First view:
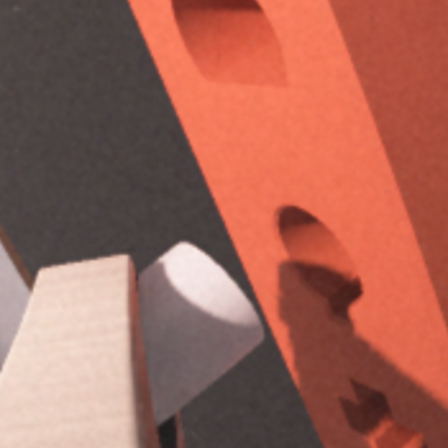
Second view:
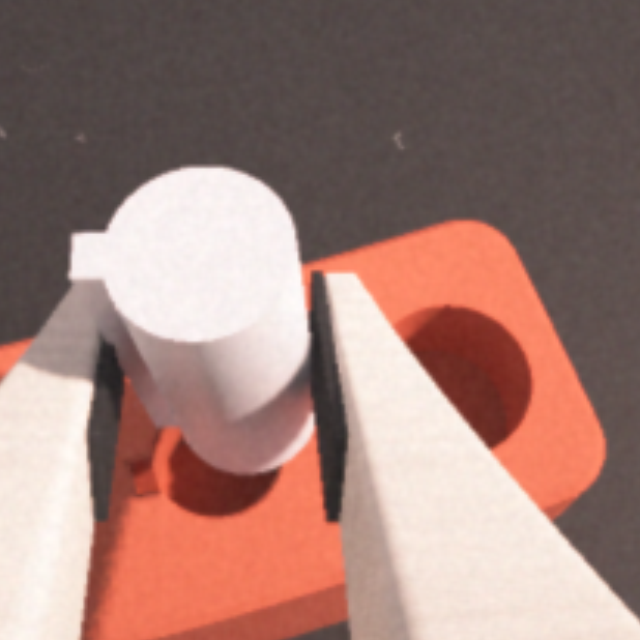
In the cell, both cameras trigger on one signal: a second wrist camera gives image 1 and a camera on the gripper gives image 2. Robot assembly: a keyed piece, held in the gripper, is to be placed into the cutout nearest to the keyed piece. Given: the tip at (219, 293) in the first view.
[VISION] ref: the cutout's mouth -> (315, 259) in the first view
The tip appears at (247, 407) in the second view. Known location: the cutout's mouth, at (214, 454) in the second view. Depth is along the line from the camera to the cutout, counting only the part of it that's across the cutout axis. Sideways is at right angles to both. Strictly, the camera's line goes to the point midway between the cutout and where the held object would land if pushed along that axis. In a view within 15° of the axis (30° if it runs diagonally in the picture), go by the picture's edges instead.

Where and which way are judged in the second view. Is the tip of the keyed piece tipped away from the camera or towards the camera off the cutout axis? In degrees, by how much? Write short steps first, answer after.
Tip at (247, 407)
30 mm back along its center line: (210, 289)
If it were straight, that would be at (249, 280)
The difference has a component of 6.2 px towards the camera
At about 11.05 px/mm, that's 6.2 / 11.05 = 0.6 mm
Its tail end leans asin(0.6 / 30) = 1° that way, so its tip points away from the camera
Answer: 1 deg away
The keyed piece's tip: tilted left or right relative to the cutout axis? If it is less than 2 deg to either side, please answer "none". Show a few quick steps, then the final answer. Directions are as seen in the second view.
Tip at (247, 407)
30 mm back along its center line: (210, 289)
If it were straight, that would be at (249, 280)
The difference has a component of 39.9 px left
At about 12.44 px/mm, that's 39.9 / 12.44 = 3.2 mm
Its tail end leans asin(3.2 / 30) = 6° that way, so its tip points right
Answer: Right
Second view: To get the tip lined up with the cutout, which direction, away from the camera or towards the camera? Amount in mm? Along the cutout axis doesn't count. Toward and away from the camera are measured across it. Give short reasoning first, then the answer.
The second view: tip at (247, 407), cutout at (214, 454)
The first view: tip at (219, 293), cutout at (315, 259)
Let g be the gap along the axis, d the offset away from the second view's camera, and s the offset to the right in the second view
s ≈ 3.8 mm
In the second view it looks 4.8 mm out along the axis: 0.3 g + 0.95 d - 0.05 s = 4.8
In the first view it looks 10.9 mm out along the axis: 0.91 g + 0.28 d - 0.31 s = 10.9
Solving: g = 12.9 mm, d = 1.2 mm
Answer: 1.2 mm towards
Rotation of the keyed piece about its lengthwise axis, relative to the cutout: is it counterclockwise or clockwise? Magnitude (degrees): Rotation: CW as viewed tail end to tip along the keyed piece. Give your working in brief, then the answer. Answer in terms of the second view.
Across its tip, its midline runs from (167, 410) to (328, 403)
Matched to the cutout, that would run from (170, 432) to (324, 381)
So it's rolled about 17° clockwise
Answer: 17 deg clockwise
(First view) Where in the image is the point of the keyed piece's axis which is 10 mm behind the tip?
(150, 348)
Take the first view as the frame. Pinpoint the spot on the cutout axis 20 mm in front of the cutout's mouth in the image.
(182, 354)
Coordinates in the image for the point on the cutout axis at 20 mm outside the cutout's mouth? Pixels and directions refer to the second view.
(210, 395)
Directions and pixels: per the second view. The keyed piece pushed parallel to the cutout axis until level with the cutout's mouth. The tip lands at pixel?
(247, 444)
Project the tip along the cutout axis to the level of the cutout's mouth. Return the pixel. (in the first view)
(304, 233)
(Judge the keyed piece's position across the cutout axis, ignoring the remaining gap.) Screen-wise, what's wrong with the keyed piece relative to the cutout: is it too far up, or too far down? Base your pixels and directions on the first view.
It's too far up on the screen.
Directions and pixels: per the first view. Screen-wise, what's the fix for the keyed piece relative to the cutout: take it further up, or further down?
Take it further down on the screen.
